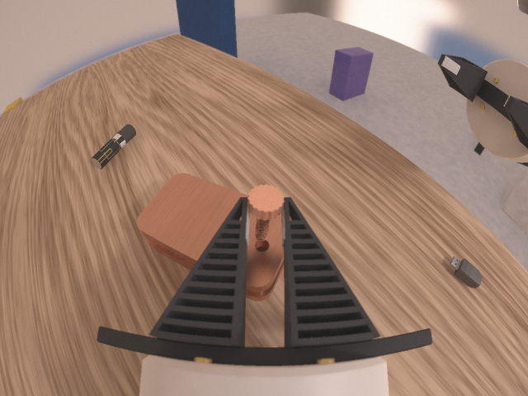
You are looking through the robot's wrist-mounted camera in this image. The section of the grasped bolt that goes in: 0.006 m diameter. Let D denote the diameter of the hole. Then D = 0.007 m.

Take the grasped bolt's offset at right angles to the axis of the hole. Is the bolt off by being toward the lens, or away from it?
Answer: Away from the lens, 3 mm.
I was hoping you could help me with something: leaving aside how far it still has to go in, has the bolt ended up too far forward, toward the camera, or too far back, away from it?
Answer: back
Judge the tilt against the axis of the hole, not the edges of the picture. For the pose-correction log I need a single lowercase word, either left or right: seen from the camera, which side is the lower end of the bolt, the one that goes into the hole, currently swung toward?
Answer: left
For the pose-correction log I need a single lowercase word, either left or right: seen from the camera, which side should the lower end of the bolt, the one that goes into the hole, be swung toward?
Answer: right
